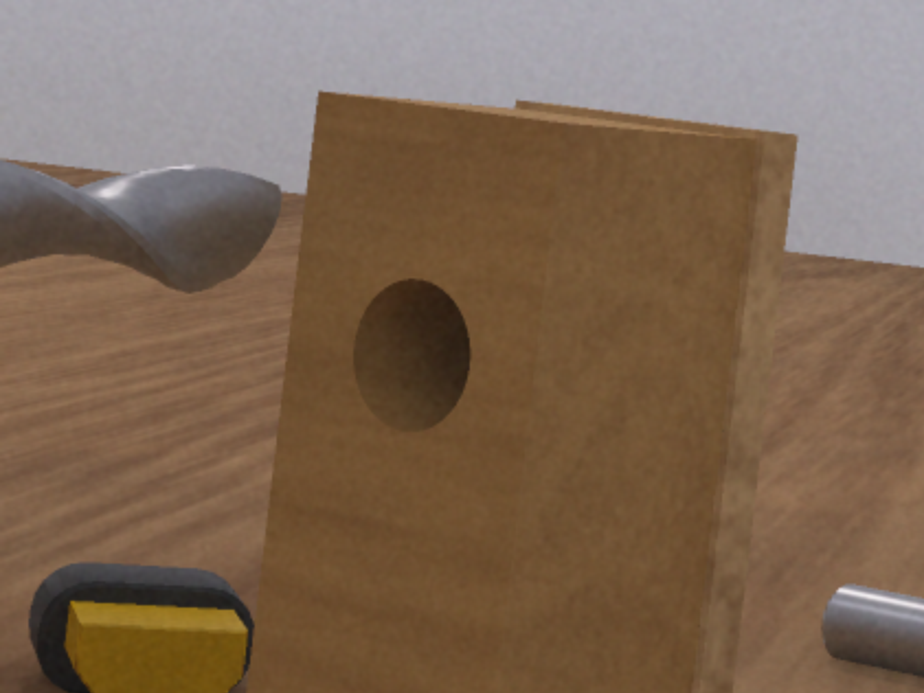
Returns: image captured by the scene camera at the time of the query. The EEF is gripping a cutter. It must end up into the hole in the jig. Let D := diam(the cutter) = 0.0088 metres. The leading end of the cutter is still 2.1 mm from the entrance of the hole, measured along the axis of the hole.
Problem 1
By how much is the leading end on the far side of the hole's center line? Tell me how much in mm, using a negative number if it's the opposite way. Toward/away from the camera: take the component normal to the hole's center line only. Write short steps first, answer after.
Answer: Leading end at (245, 231), hole at (411, 355)
Gap along the axis ≈ 2.1 mm
Pushed straight in, it lands at (267, 232)
Its miss has a component of 148.0 px farther from the camera
Scale that way ≈ 10.81 px/mm
Offset = 148.0 / 10.81 = 13.7 mm
So: 13.7

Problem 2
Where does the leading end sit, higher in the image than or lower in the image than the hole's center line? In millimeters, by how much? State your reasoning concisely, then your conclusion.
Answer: Leading end at (245, 231), hole at (411, 355)
Gap along the axis ≈ 2.1 mm
Pushed straight in, it lands at (267, 232)
Its miss has a component of 120.6 px up in the image
Scale that way ≈ 14.38 px/mm
Offset = 120.6 / 14.38 = 8.4 mm
So: Higher, 8.4 mm
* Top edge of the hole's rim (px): (413, 278)
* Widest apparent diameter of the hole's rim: 153 px
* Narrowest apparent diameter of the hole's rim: 116 px
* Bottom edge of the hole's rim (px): (409, 432)
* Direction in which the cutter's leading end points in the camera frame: [0.50, 0.07, 0.86]
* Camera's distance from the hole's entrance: 23.7 cm
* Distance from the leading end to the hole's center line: 16.1 mm
